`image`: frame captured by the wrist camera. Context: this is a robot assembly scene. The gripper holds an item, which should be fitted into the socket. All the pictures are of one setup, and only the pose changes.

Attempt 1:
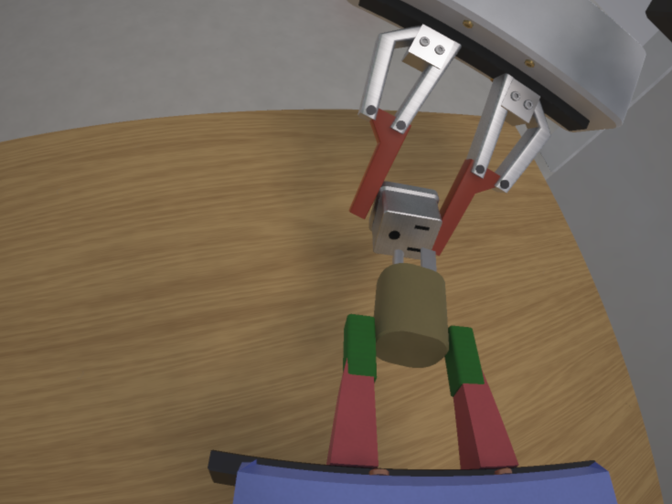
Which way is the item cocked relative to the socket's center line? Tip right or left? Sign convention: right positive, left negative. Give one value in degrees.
+6
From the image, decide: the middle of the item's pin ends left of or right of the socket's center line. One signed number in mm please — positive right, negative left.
+0.4
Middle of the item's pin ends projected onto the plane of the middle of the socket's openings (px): (408, 240)
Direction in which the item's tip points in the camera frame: [0.10, -0.69, 0.71]

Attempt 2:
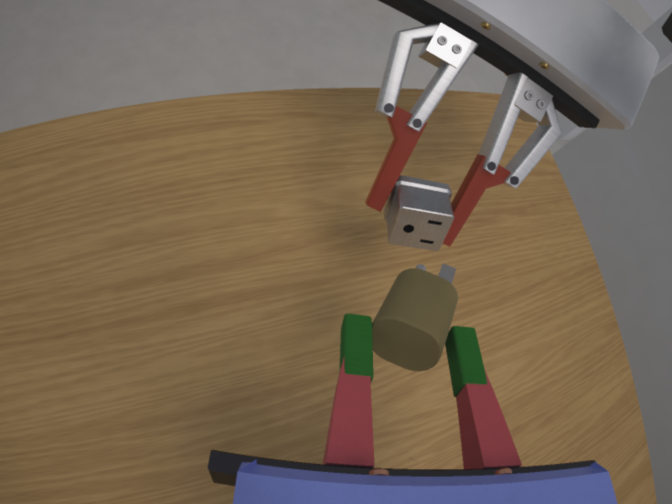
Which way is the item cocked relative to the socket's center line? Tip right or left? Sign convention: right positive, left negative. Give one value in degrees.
+17
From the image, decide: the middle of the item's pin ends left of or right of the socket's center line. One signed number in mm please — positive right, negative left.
+3.3
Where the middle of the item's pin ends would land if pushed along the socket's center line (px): (428, 235)
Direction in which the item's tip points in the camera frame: [0.36, -0.51, 0.78]

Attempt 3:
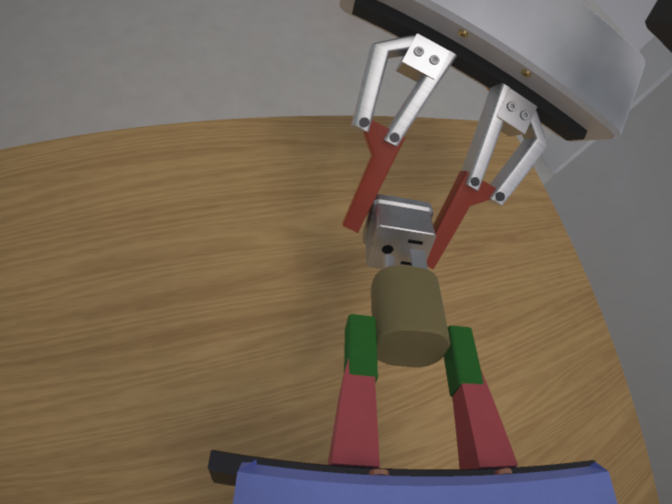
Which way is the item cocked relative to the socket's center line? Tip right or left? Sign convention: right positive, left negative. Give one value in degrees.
0
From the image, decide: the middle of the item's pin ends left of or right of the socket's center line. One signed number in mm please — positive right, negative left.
0.0
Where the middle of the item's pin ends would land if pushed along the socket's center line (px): (400, 251)
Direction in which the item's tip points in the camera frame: [0.00, -0.66, 0.75]

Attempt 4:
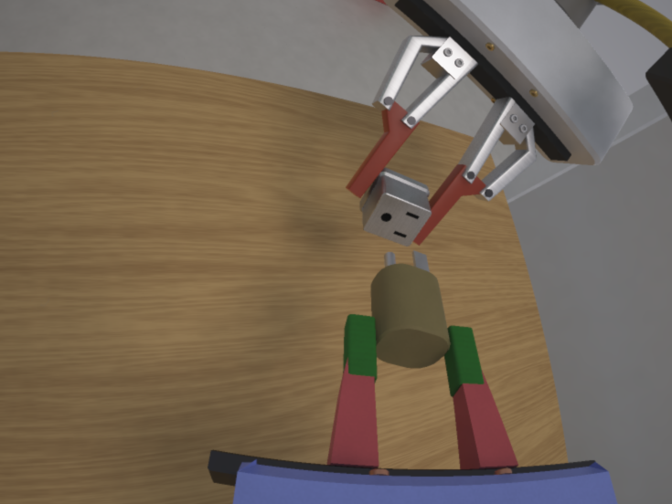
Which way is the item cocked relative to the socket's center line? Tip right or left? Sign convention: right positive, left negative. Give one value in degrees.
0
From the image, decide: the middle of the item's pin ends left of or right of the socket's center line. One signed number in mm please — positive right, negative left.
-0.2
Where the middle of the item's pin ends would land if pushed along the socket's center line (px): (396, 221)
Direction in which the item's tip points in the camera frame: [0.00, -0.66, 0.75]
